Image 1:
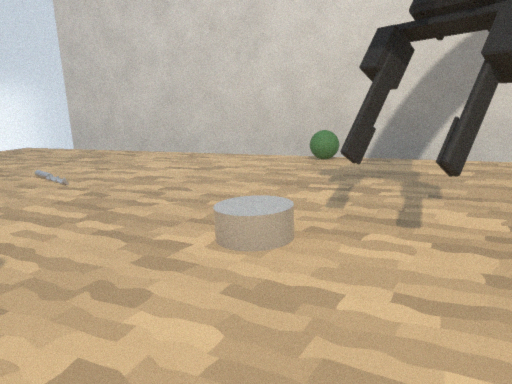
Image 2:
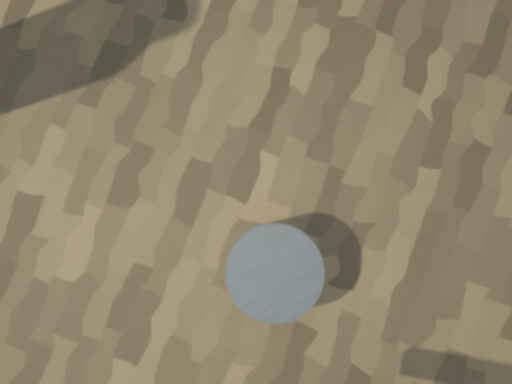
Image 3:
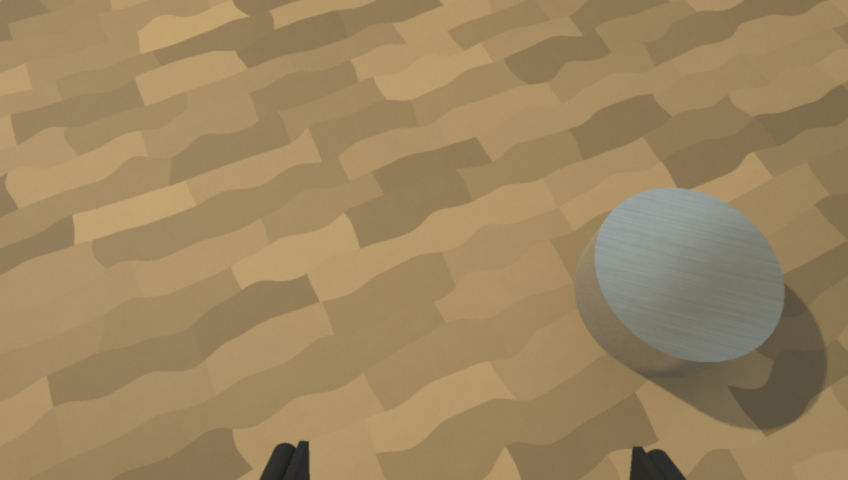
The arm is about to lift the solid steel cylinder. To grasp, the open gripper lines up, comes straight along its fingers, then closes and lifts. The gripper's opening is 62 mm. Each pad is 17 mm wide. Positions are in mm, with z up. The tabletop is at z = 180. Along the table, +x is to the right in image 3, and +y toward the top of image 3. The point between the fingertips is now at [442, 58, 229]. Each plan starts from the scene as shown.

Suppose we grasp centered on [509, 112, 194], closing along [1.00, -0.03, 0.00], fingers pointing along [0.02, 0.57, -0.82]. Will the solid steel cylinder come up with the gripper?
Yes.

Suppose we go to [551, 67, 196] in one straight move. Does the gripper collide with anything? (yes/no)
no

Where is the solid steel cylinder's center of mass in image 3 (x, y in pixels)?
[671, 282]
